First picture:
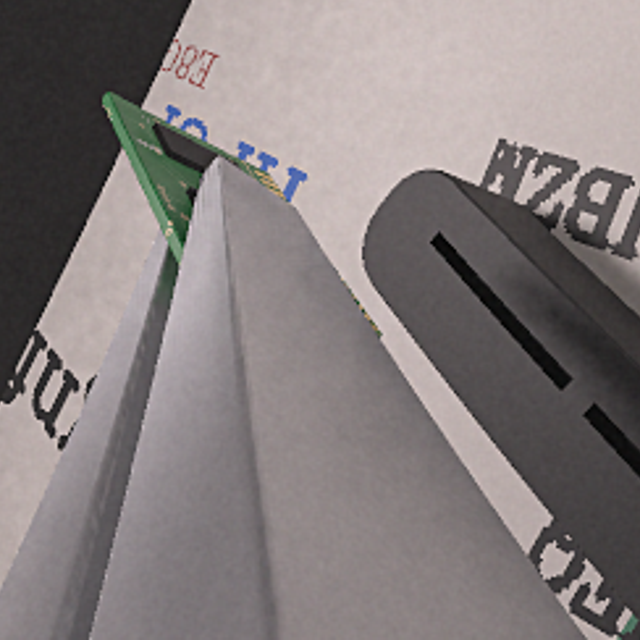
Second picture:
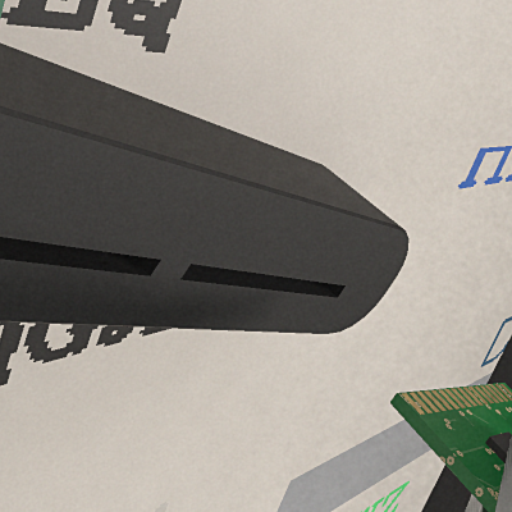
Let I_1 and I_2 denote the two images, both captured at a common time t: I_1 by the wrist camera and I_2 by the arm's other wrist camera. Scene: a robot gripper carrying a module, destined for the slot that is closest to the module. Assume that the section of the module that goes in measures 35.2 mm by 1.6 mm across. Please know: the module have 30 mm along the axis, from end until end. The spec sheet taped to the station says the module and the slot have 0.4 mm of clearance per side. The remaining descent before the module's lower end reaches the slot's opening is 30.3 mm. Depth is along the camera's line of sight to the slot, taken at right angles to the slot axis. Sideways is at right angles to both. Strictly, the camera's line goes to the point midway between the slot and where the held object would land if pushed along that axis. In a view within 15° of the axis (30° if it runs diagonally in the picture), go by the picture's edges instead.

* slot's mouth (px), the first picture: [496, 306]
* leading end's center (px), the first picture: [317, 251]
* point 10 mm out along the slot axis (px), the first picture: [456, 296]
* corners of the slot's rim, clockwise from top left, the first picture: [438, 230], [573, 378], [561, 391], [429, 242]
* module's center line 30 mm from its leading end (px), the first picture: [143, 175]
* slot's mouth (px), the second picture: [274, 283]
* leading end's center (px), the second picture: [454, 390]
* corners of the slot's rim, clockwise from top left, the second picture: [190, 263], [345, 285], [337, 297], [180, 279]
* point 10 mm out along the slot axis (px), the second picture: [317, 323]
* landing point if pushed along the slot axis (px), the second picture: [319, 269]
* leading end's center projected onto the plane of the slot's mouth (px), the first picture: [453, 290]
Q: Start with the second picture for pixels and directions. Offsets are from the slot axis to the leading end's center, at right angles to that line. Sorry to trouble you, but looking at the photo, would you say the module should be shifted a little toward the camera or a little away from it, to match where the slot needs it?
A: toward
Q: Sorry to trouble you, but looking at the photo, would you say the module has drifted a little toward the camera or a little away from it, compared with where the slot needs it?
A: away
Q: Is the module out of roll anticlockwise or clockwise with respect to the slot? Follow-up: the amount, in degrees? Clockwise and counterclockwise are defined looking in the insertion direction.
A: 0°
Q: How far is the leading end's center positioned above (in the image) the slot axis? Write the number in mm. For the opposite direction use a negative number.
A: +5.9
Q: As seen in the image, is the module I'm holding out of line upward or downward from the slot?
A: upward
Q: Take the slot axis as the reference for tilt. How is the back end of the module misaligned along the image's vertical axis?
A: Tilted down
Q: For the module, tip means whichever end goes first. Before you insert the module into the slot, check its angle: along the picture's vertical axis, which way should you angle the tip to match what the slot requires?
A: Down
